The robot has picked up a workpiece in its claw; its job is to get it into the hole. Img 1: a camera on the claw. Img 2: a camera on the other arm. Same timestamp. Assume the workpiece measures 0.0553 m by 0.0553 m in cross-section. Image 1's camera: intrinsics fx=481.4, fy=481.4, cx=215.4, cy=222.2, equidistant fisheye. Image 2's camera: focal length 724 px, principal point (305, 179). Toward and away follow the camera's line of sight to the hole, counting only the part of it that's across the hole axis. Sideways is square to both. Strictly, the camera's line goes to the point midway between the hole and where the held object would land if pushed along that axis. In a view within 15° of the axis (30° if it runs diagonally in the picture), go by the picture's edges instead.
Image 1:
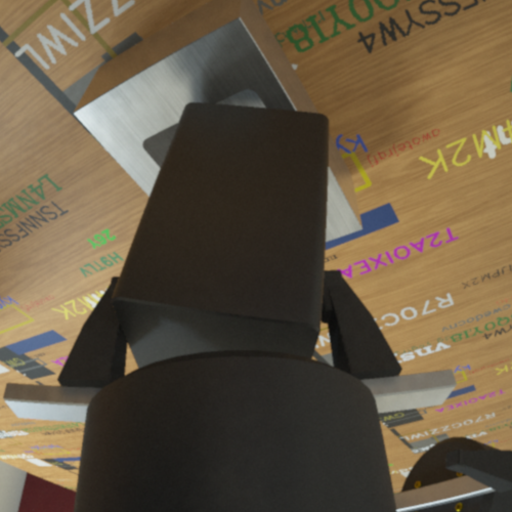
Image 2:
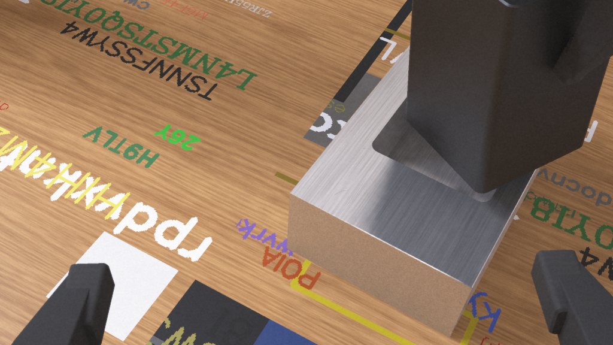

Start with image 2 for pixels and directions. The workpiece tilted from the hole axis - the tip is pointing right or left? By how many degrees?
right, 7°

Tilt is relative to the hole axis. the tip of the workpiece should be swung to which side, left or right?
left

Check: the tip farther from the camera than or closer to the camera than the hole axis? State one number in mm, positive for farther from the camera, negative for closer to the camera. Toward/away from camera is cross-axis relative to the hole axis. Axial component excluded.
-1

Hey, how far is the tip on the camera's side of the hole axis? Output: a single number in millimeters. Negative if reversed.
1

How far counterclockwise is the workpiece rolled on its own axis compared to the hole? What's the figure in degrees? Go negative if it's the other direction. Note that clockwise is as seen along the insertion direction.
-30

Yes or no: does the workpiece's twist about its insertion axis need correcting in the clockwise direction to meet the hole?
No
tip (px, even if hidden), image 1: (254, 161)
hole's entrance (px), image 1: (227, 162)
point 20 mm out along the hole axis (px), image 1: (224, 192)
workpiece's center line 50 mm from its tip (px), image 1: (236, 258)
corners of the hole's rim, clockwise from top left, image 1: (138, 142), (252, 86), (312, 182), (207, 223)
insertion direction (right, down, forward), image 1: [0.07, -0.71, 0.70]
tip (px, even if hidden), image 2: (491, 130)
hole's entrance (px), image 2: (453, 134)
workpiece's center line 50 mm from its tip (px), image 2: (508, 35)
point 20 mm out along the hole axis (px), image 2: (463, 103)
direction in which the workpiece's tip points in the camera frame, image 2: [0.06, 0.67, 0.74]
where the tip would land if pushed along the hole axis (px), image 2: (485, 146)
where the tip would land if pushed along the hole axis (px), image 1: (255, 146)

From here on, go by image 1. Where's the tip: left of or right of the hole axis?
right

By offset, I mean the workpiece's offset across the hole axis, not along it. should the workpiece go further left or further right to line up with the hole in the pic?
further left
